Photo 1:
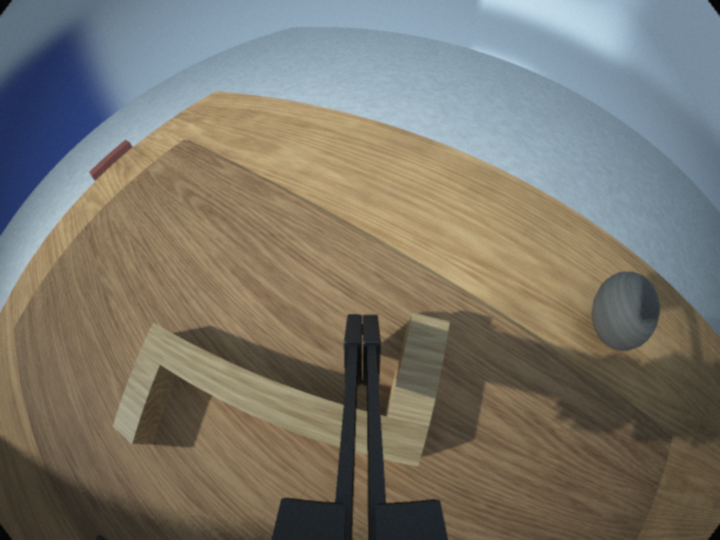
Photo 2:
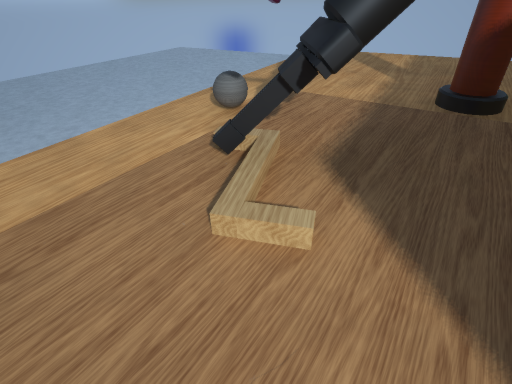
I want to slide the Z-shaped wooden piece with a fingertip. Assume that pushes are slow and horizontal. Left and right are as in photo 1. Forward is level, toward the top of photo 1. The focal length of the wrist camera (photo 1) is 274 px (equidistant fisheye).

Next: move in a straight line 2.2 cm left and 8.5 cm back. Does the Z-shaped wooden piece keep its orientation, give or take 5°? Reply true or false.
false
